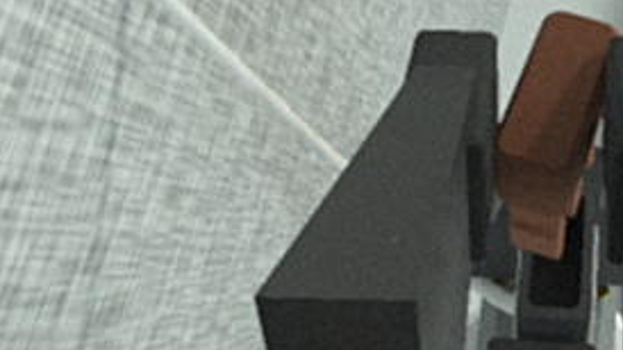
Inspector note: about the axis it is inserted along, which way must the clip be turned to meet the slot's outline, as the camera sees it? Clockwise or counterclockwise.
counterclockwise
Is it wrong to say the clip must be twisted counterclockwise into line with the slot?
No
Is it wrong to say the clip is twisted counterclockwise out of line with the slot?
Yes
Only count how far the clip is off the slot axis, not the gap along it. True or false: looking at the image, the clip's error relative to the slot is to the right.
False
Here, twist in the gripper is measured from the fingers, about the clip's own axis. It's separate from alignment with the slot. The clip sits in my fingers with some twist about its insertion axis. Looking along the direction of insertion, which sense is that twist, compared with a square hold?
Clockwise
